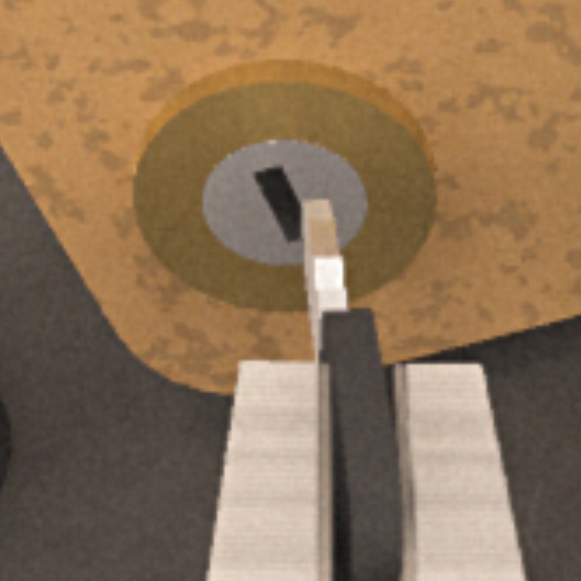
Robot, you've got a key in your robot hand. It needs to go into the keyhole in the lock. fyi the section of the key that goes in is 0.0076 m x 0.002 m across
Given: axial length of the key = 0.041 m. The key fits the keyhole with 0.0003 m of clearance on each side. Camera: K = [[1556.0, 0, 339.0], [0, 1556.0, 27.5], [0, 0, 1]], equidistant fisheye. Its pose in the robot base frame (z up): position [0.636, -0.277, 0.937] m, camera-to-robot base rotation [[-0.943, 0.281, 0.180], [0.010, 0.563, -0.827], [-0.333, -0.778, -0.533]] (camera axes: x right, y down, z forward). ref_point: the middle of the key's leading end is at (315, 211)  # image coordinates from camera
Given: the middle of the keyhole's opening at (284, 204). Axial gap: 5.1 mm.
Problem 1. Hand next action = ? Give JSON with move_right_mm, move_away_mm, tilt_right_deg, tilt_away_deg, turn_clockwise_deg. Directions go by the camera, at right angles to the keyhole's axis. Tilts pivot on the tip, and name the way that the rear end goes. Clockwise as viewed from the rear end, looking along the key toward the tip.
{"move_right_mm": -2.5, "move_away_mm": 3.7, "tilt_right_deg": -5, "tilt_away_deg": 2, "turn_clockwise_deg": -22}

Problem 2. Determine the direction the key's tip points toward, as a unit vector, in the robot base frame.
[0.09, -1.00, -0.01]

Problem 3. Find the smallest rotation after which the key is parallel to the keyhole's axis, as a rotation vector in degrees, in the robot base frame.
[0, 0, -5]

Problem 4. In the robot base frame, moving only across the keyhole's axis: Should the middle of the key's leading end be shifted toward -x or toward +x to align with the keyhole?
+x

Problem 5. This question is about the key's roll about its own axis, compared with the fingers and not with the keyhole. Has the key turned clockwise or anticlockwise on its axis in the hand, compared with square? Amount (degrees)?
0°
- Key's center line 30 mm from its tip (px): (354, 502)
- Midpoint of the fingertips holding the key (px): (357, 424)
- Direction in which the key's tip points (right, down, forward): [-0.09, -0.53, 0.84]
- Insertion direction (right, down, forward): [-0.01, -0.56, 0.83]
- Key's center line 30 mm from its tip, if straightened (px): (315, 514)
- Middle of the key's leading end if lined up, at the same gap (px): (283, 245)
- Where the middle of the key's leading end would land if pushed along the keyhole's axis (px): (315, 170)
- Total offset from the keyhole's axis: 4 mm
